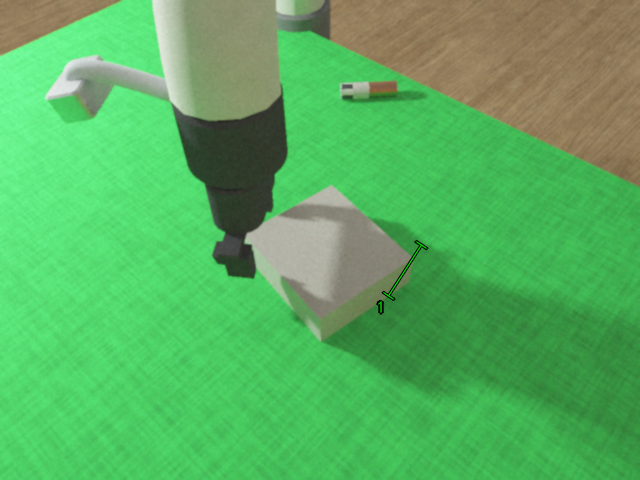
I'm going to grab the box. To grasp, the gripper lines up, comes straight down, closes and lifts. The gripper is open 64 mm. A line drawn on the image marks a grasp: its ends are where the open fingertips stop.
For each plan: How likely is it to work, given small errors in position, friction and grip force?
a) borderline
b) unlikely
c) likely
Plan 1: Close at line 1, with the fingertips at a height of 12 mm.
b
